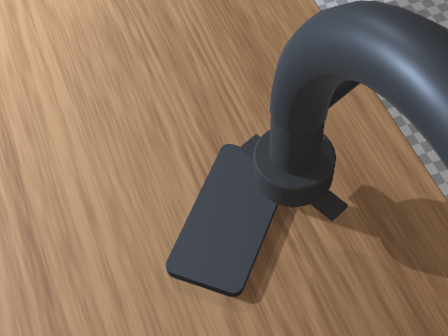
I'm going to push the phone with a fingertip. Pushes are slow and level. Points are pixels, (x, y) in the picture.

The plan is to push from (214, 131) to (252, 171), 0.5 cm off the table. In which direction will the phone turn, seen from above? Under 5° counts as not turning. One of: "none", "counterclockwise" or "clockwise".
clockwise
